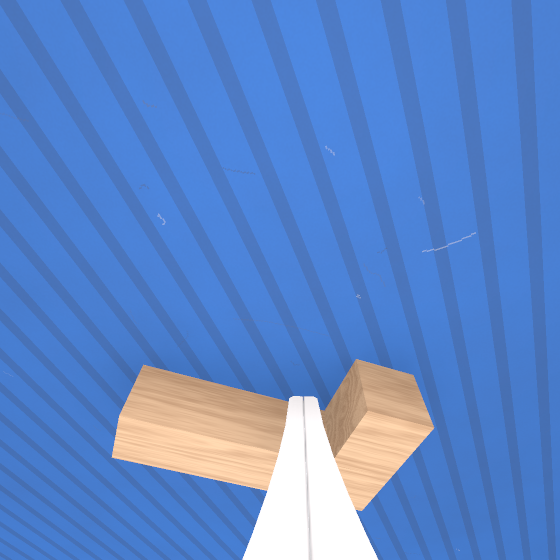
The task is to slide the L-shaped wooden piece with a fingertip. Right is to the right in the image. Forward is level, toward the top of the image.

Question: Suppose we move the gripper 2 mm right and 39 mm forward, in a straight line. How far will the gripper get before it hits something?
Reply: All the way

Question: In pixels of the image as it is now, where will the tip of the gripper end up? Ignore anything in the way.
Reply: (312, 322)
